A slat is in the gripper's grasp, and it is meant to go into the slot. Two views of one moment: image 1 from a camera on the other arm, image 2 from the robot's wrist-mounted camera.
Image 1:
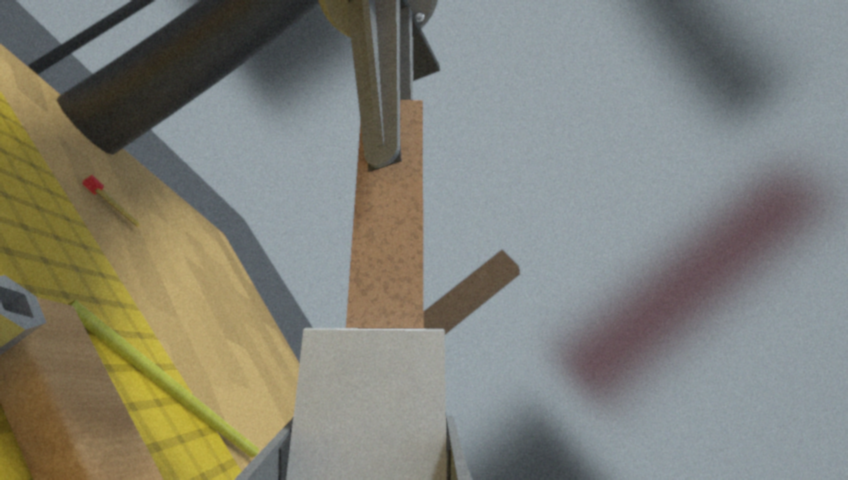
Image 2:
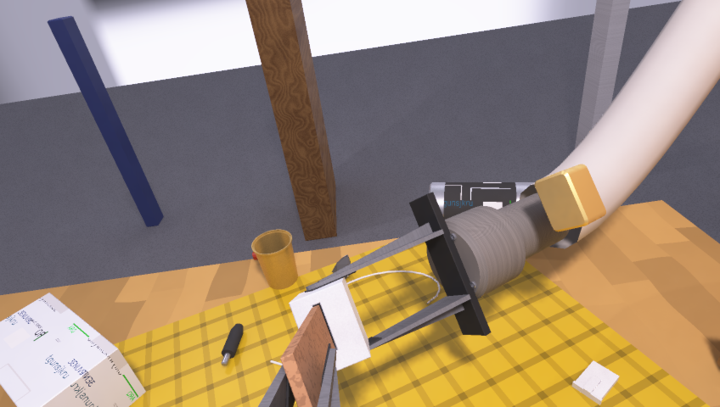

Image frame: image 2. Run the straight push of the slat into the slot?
Yes. It's lined up and straight, so push it straight in.

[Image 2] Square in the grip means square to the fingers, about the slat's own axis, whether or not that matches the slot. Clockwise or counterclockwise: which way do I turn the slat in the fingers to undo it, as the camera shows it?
clockwise

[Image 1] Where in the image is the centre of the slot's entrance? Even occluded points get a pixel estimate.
(384, 343)

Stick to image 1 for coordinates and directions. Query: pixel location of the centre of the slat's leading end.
(384, 330)

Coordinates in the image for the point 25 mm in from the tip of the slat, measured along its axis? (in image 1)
(387, 260)

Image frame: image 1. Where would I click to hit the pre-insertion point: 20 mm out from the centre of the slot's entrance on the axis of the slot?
(386, 285)

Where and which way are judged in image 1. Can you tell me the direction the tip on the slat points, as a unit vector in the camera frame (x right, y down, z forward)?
[0.00, 0.90, -0.44]

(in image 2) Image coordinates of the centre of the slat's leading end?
(324, 329)

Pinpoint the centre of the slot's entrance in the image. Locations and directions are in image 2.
(324, 327)

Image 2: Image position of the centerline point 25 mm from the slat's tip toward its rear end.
(320, 340)

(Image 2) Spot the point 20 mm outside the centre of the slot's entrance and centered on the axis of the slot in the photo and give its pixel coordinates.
(321, 336)

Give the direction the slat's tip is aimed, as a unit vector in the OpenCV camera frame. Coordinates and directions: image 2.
[-0.02, 0.10, 0.99]

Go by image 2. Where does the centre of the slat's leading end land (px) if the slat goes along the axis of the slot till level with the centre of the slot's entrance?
(324, 328)

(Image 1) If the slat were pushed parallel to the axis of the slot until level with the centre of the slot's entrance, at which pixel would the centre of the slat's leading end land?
(384, 343)

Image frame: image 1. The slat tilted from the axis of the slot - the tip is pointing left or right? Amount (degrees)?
0°
